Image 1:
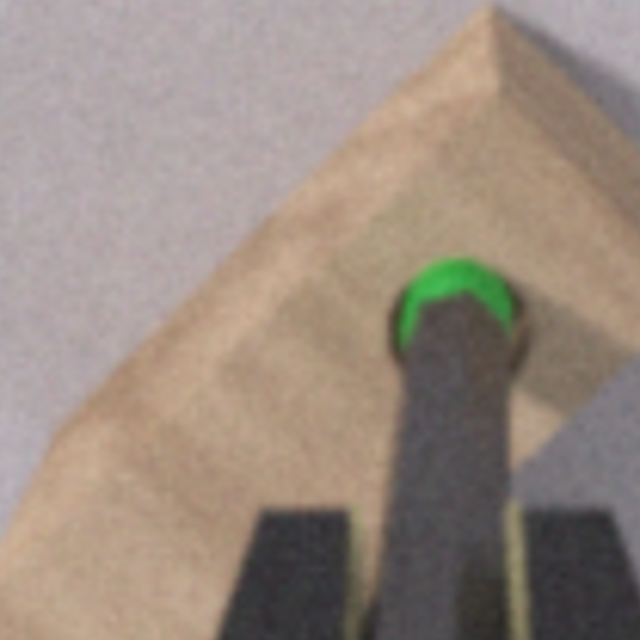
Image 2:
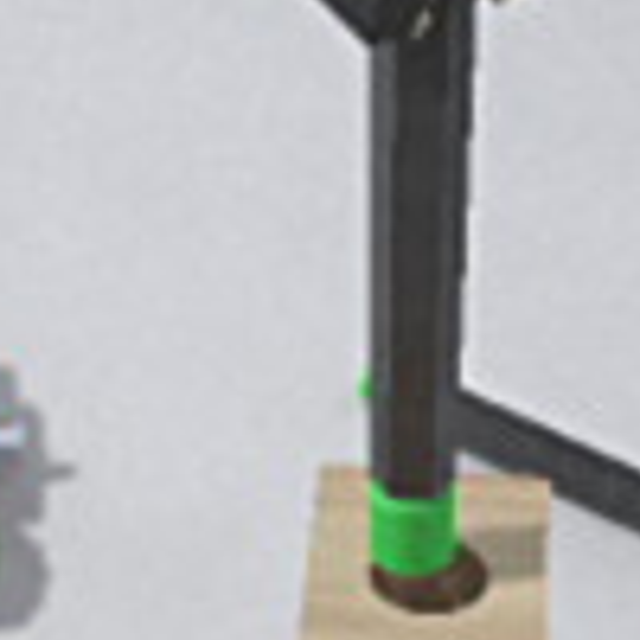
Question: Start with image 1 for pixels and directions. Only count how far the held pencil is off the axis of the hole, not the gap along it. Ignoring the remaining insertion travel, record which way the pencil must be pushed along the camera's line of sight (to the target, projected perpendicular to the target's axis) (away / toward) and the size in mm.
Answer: Away, 2.8 mm
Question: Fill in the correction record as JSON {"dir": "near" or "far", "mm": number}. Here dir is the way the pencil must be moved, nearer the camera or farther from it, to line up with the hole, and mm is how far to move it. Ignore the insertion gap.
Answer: {"dir": "far", "mm": 2.8}
